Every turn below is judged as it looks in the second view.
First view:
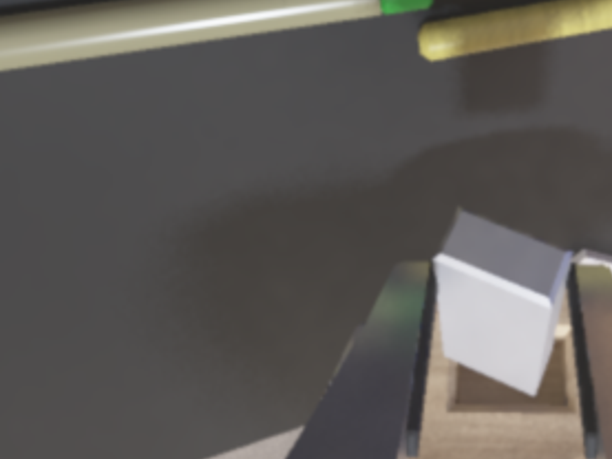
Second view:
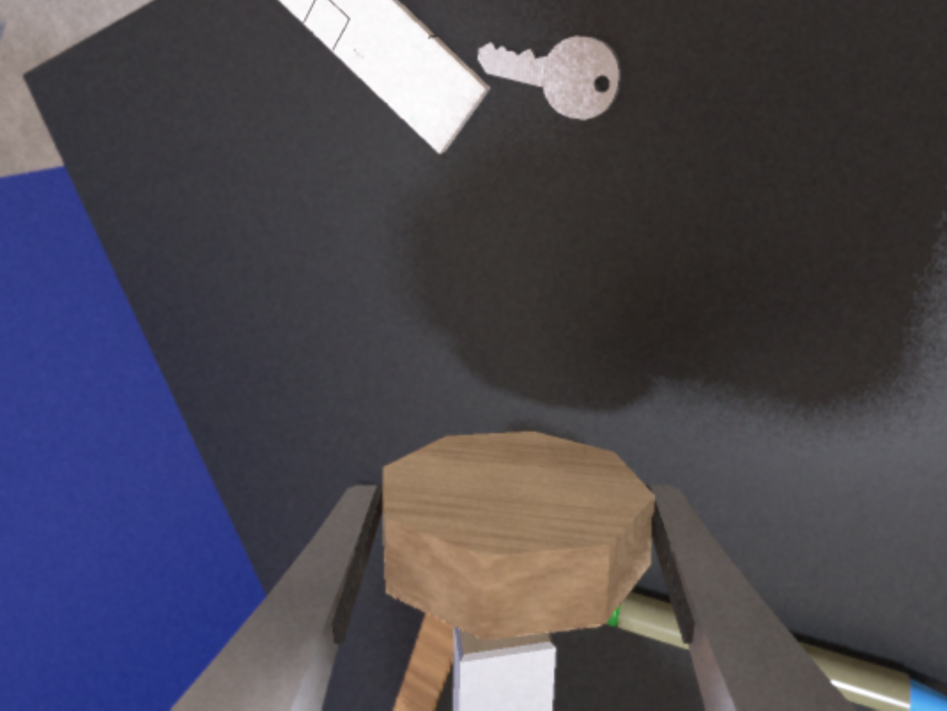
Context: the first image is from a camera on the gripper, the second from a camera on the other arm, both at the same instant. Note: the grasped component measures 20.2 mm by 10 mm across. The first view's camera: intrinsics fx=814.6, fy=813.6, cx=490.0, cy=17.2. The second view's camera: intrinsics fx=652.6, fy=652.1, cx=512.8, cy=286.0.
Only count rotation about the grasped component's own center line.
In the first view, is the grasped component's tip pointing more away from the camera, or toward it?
Away
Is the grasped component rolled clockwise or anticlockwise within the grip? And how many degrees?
Anticlockwise, 22°
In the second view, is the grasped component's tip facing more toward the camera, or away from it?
Toward
